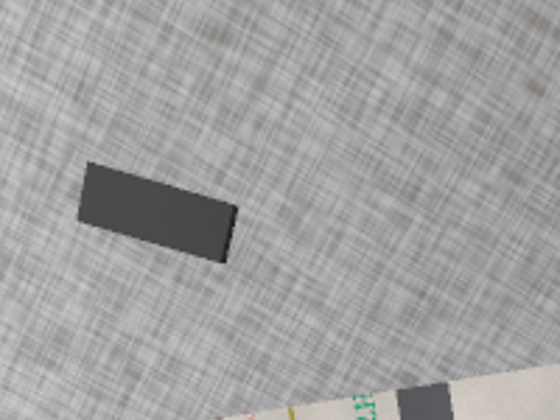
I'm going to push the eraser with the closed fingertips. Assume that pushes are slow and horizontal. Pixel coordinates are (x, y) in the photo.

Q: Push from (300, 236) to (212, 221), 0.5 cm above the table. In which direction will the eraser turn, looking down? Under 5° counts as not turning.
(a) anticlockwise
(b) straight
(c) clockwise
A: b

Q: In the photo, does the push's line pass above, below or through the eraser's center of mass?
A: Through it

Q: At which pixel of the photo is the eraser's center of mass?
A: (158, 213)
